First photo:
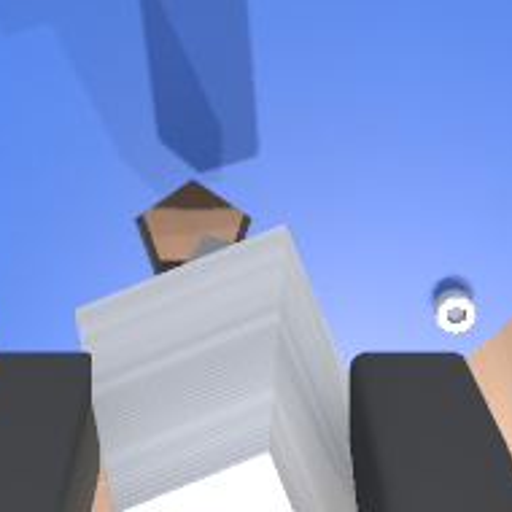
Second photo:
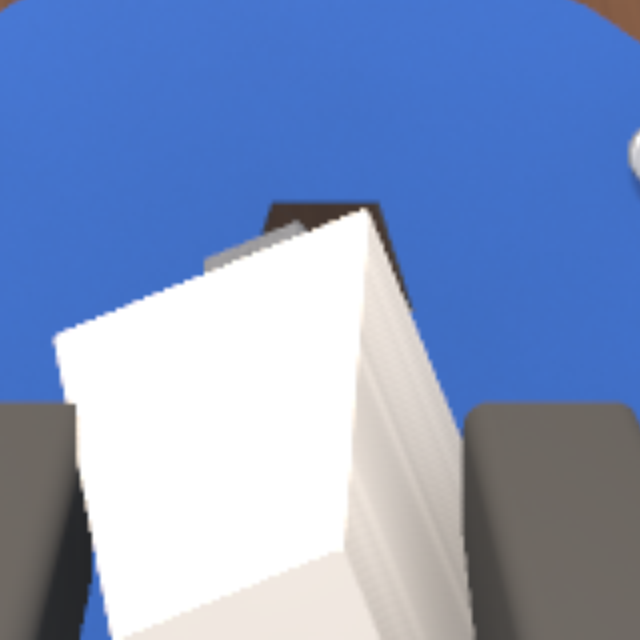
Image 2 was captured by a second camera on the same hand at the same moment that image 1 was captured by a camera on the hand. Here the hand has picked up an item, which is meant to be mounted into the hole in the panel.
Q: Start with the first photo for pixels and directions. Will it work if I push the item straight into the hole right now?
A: Not yet. Tilt the item's back end 9° away from the viewer, pivoting on its tip. Roll it 22° clockwise, as seen from its back end. Shift the item 4.7 mm to the left and 0.9 mm toward the viewer. Then guide it straight in.
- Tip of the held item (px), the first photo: [225, 284]
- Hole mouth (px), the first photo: [193, 235]
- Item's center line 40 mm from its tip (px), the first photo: [224, 479]
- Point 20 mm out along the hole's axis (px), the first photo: [189, 323]
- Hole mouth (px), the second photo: [325, 279]
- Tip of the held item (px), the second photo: [277, 299]
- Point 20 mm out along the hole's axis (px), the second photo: [330, 343]
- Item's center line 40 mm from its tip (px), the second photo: [276, 587]
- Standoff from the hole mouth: 10.5 mm
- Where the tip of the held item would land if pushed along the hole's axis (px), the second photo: [279, 269]
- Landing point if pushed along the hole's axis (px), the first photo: [224, 241]
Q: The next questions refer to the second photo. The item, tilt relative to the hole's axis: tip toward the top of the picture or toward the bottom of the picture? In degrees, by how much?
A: Up, 9°
